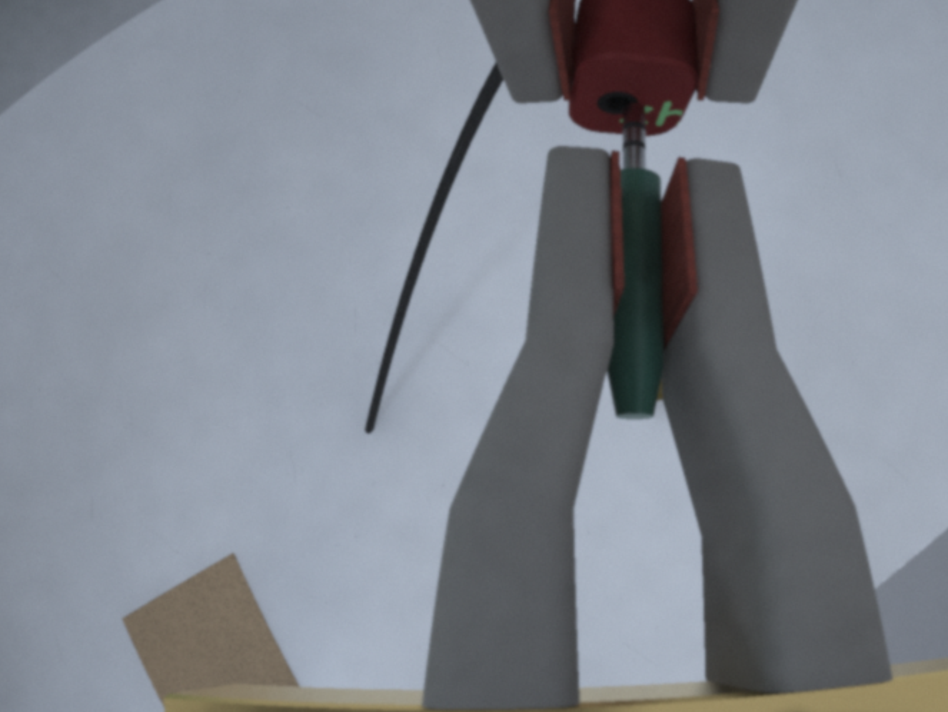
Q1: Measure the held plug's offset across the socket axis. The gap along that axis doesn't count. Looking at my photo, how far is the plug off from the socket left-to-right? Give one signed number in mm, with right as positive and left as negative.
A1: +2.5 mm
